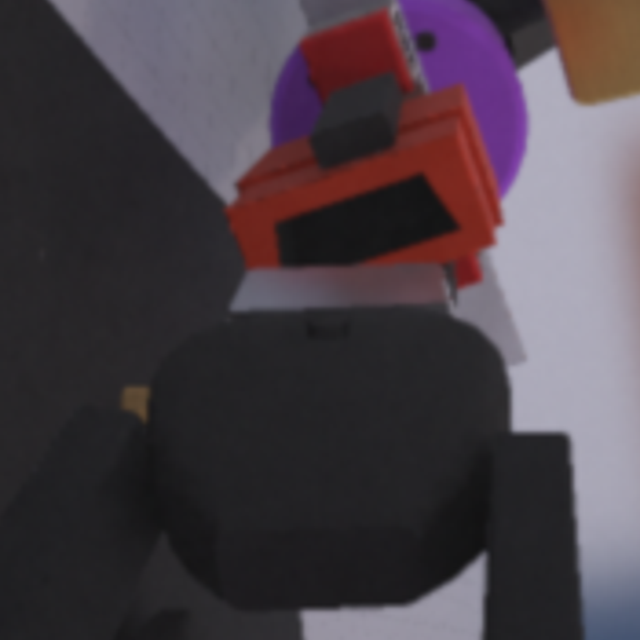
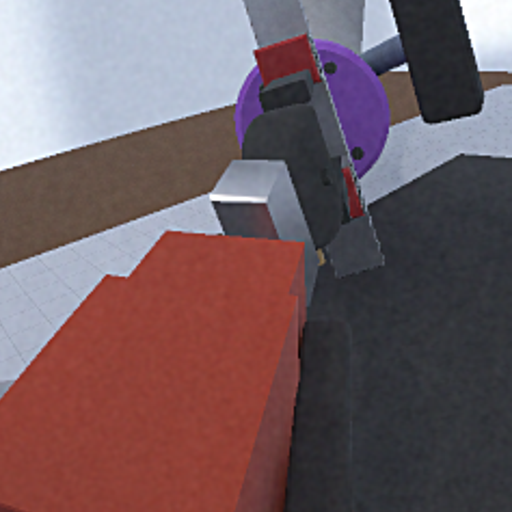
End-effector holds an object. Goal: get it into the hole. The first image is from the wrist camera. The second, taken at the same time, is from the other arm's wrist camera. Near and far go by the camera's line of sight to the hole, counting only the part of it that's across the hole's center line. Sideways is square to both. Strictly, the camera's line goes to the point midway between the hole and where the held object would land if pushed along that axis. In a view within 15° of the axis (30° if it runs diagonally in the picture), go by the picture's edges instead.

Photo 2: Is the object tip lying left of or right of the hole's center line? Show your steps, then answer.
Tip at (262, 262), hole at (241, 352)
Gap along the axis ≈ 28.3 mm
Pushed straight in, it lands at (223, 349)
Its miss has a component of 17.4 px left
Scale that way ≈ 6.69 px/mm
Offset = 17.4 / 6.69 = 2.6 mm
=> left

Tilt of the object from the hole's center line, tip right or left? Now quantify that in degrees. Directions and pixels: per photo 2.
2 deg right

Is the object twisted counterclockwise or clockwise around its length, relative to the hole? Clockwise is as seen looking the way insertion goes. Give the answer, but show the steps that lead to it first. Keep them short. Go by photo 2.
Across its tip, its midline runs from (238, 266) to (287, 257)
Matched to the hole, that would run from (236, 260) to (288, 264)
So it's rolled about 17° clockwise
=> clockwise

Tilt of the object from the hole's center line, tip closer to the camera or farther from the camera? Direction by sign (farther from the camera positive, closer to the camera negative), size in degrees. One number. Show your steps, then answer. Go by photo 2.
Tip at (262, 262)
50 mm back along its center line: (301, 160)
If it were straight, that would be at (301, 173)
The difference has a component of 12.6 px closer to the camera
At about 3.49 px/mm, that's 12.6 / 3.49 = 3.6 mm
Its tail end leans asin(3.6 / 50) = 4° that way, so its tip points farther from the camera
=> 4
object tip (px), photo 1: (346, 303)
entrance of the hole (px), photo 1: (359, 229)
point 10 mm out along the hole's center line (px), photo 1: (352, 246)
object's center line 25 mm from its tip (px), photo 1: (338, 373)
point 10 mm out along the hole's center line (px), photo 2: (255, 316)
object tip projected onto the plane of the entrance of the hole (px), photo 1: (365, 244)

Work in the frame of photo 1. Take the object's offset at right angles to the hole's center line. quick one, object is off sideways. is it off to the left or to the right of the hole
to the right
